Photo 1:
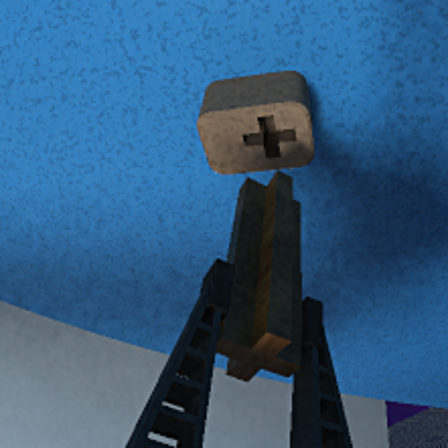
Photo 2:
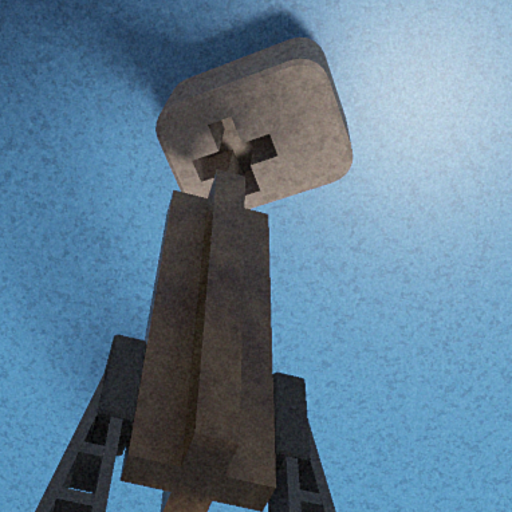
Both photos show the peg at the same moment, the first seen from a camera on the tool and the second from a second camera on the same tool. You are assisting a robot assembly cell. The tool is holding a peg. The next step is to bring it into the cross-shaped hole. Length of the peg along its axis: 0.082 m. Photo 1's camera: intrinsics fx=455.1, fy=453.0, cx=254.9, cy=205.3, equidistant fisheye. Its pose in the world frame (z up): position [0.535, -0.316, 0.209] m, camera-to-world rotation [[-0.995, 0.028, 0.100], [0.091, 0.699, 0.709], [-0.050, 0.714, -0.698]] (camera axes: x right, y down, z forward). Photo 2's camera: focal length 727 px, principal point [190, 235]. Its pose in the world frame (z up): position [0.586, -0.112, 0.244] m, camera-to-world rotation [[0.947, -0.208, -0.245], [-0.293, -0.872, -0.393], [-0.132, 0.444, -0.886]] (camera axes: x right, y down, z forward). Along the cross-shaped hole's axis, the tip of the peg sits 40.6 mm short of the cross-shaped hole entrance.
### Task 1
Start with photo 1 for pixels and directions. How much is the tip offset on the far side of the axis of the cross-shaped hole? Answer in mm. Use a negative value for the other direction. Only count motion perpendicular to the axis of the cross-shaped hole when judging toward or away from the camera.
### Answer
0.1

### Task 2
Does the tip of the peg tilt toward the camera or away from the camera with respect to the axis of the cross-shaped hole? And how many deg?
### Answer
away, 10 degrees

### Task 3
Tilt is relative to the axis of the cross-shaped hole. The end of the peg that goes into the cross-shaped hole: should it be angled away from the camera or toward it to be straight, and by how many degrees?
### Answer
Toward the camera, 10°

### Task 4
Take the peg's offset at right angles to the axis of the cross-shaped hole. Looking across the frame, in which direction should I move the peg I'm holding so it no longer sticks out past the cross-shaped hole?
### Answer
To the left.

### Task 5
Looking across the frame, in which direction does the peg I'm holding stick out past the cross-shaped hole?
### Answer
To the right.

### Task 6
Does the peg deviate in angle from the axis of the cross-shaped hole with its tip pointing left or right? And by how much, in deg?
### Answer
right, 1 degree

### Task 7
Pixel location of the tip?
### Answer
[270, 196]

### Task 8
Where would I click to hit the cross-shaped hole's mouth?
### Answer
[269, 137]

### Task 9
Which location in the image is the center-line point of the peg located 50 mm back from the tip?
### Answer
[263, 280]

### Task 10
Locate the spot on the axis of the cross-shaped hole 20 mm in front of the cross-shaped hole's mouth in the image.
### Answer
[268, 164]

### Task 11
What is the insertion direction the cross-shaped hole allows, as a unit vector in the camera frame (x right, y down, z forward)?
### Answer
[0.05, -0.71, 0.70]

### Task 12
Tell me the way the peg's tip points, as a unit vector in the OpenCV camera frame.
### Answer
[0.07, -0.58, 0.81]

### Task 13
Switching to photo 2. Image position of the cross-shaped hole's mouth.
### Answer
[234, 158]

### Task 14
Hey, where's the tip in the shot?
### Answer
[217, 213]

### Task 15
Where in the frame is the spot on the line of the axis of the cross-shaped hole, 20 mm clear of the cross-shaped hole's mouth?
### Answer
[229, 182]

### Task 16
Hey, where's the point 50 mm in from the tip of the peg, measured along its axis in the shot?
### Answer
[207, 349]

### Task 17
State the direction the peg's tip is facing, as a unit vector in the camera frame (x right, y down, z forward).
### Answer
[0.07, -0.58, 0.81]

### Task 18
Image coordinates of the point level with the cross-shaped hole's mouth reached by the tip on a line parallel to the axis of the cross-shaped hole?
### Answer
[230, 158]

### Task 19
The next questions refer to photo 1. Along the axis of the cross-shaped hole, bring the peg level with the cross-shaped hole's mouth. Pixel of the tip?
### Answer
[272, 137]
